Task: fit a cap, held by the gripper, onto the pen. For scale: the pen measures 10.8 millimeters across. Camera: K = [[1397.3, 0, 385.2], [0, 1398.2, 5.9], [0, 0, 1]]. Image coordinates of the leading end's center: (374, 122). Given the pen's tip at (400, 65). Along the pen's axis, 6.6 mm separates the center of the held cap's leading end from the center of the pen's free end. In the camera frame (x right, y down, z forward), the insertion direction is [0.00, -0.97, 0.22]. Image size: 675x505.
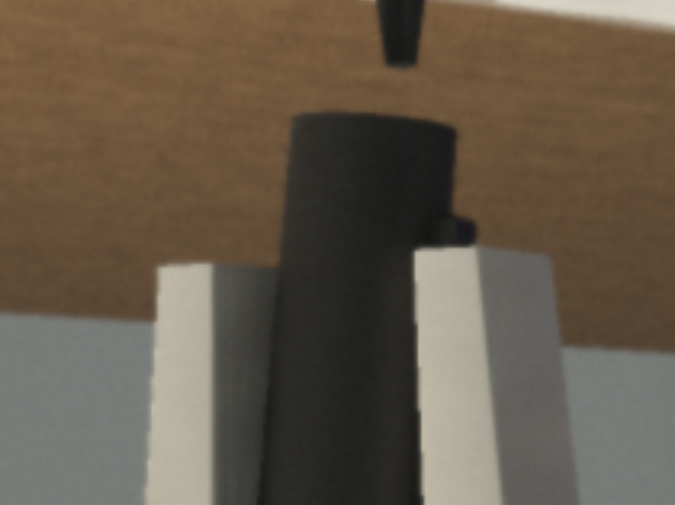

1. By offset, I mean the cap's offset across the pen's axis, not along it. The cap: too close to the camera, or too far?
Too close

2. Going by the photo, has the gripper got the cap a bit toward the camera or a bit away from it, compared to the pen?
A bit toward the camera, 5 mm.

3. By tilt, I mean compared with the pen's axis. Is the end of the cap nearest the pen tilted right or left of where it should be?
right

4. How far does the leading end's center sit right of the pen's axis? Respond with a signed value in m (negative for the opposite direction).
-0.003

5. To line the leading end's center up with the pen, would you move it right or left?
right

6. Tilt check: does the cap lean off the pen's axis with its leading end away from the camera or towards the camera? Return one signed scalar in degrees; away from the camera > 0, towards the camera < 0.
-2

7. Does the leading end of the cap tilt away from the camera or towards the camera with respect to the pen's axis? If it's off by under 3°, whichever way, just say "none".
none

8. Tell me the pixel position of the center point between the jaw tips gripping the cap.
(356, 261)

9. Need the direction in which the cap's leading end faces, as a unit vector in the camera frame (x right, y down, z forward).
[0.07, -0.98, 0.20]

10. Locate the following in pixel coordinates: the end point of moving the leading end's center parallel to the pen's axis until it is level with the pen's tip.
(374, 55)
